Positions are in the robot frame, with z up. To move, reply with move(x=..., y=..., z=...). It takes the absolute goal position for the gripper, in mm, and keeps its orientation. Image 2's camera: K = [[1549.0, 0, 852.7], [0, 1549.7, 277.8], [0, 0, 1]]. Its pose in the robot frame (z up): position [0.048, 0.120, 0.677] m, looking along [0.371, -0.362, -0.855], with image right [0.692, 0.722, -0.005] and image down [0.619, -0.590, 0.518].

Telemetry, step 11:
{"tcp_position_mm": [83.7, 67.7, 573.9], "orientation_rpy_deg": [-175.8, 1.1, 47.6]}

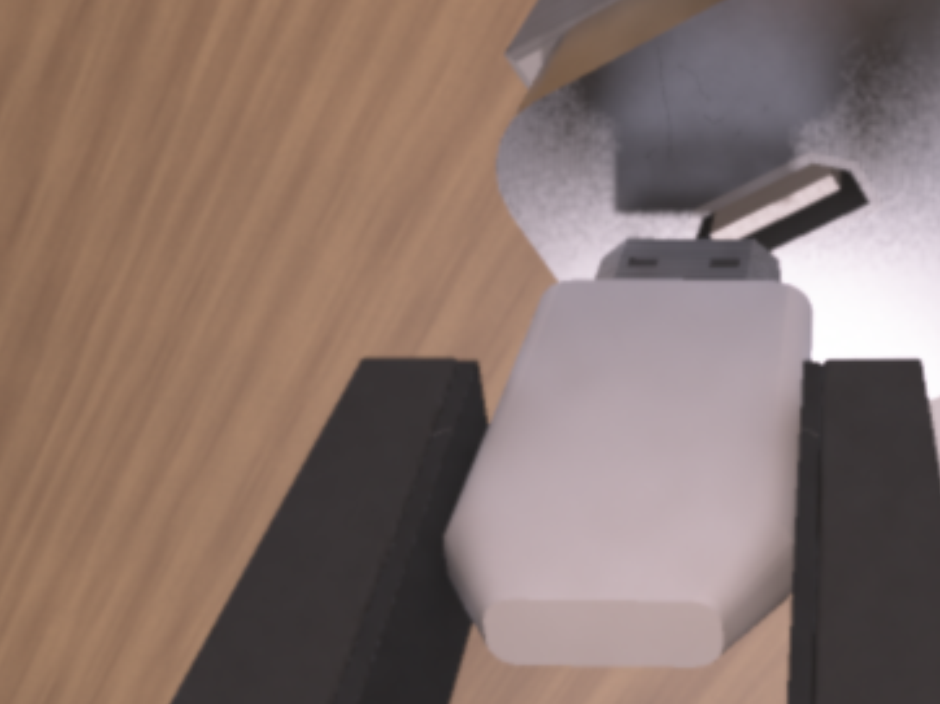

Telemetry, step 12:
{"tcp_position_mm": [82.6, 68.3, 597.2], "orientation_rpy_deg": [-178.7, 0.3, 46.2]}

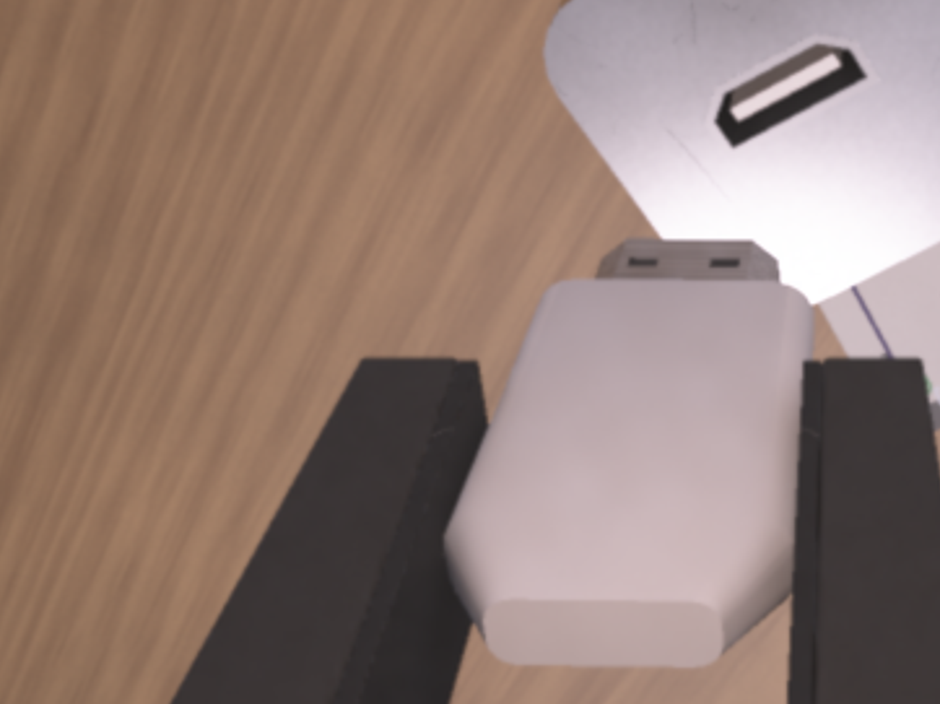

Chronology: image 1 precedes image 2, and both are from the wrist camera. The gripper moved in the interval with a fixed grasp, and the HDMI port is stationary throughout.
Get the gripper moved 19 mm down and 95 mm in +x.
move(x=177.6, y=68.3, z=578.2)
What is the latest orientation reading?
[-178.7, 0.3, 46.2]
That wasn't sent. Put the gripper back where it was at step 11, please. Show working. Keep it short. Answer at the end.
Now at [82.6, 68.3, 597.2]
Move by [1.1, -0.6, -23.3]
x: 82.6 + 1.1 = 83.7
y: 68.3 - 0.6 = 67.7
z: 597.2 - 23.3 = 573.9
Answer: move(x=83.7, y=67.7, z=573.9)
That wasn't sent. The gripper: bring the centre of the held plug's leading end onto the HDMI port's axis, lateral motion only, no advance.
move(x=85.3, y=74.2, z=597.2)
